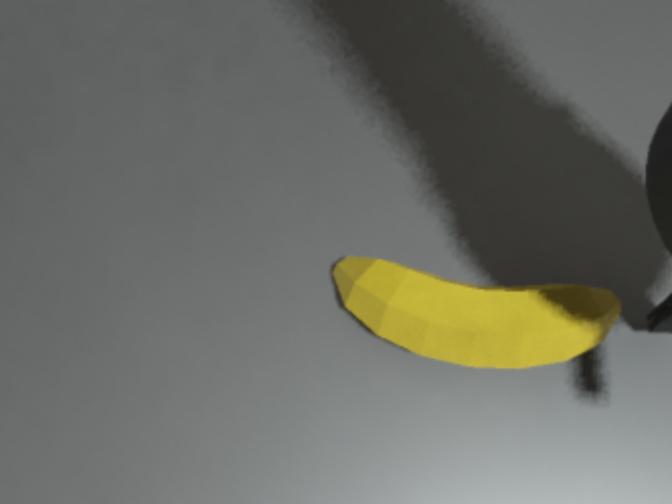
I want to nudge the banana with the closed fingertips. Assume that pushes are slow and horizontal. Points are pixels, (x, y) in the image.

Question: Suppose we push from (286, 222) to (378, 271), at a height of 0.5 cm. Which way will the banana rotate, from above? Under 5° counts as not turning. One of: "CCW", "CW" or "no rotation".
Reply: no rotation
